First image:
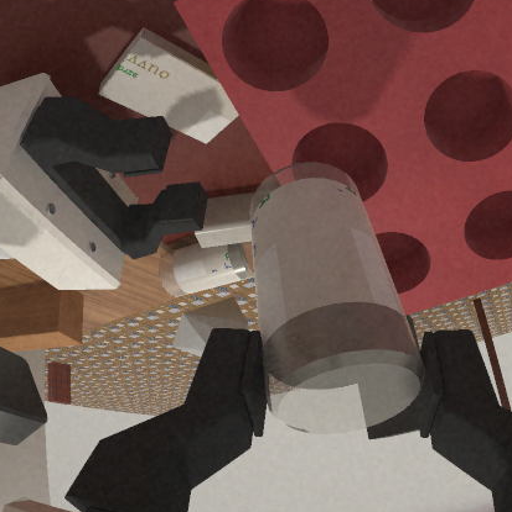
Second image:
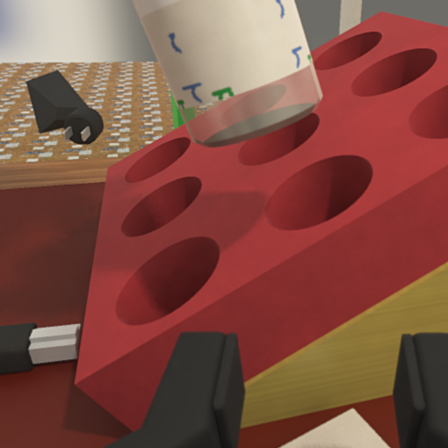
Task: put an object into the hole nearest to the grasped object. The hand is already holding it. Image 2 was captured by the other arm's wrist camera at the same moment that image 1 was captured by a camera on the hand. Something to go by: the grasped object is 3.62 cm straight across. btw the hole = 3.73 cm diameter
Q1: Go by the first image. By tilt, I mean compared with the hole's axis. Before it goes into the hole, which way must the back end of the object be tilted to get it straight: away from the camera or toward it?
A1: The back end must be tilted 4° toward the camera.
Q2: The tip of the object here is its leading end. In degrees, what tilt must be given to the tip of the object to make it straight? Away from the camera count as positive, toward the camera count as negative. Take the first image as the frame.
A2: +4°
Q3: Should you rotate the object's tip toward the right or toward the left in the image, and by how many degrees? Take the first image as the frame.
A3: Toward the right, 13°
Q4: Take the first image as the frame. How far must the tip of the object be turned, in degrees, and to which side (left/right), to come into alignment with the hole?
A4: 13 degrees, right
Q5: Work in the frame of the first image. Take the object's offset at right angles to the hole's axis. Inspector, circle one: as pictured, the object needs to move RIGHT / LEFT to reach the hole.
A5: Right
